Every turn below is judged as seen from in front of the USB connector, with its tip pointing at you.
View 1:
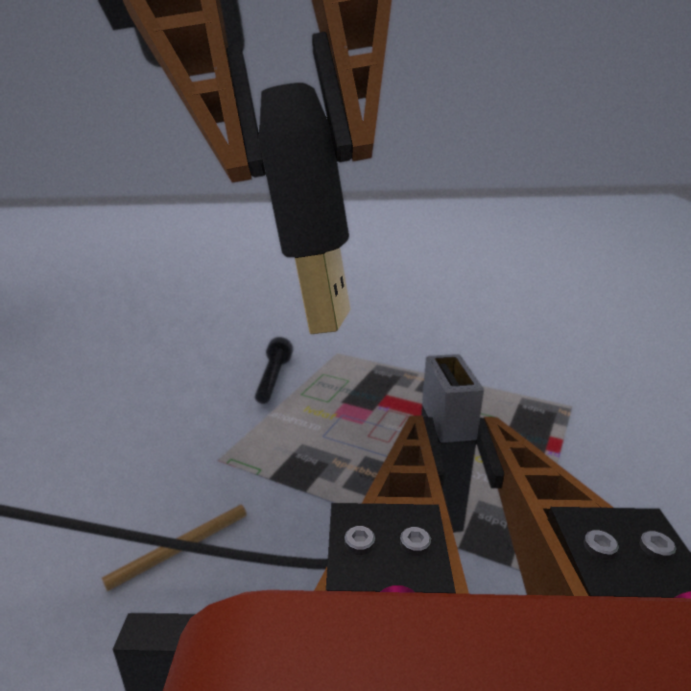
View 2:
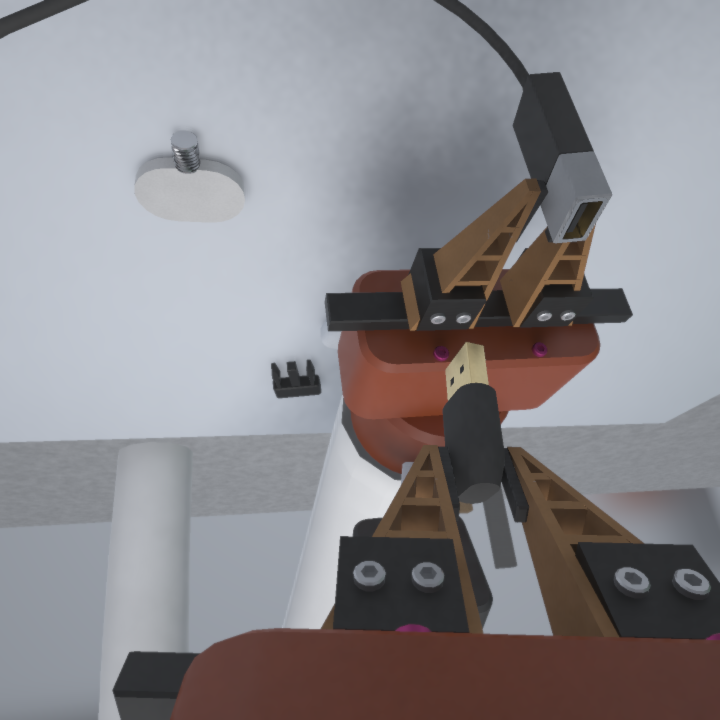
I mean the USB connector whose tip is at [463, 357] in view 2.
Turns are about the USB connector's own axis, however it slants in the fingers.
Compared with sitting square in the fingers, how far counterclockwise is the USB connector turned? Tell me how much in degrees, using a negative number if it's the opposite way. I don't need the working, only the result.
17
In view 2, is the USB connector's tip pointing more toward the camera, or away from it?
away
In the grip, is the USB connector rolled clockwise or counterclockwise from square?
counterclockwise
